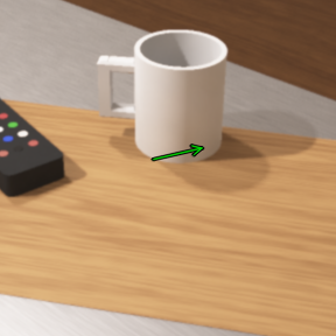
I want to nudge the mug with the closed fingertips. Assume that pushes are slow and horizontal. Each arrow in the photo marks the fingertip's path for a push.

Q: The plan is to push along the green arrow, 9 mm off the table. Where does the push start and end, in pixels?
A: From (153, 159) to (201, 148)

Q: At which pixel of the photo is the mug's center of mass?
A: (171, 101)

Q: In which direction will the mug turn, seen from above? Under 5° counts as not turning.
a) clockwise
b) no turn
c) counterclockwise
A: c
